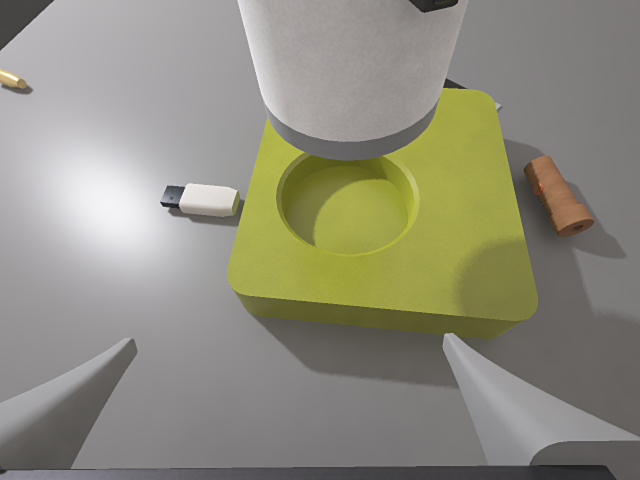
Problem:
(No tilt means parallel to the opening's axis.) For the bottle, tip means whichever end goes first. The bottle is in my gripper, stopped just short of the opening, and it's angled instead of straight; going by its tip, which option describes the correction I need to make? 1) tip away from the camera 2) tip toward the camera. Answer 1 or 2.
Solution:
2

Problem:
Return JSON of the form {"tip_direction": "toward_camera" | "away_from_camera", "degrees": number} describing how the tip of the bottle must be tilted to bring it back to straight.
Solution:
{"tip_direction": "toward_camera", "degrees": 2}

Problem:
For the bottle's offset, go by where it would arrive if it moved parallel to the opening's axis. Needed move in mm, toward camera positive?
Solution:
-3.8 mm

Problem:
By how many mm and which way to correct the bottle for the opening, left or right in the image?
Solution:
1.7 mm right

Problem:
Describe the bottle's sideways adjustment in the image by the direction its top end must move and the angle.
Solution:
Right, 2°

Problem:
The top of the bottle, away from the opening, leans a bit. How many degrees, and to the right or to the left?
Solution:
2° to the left
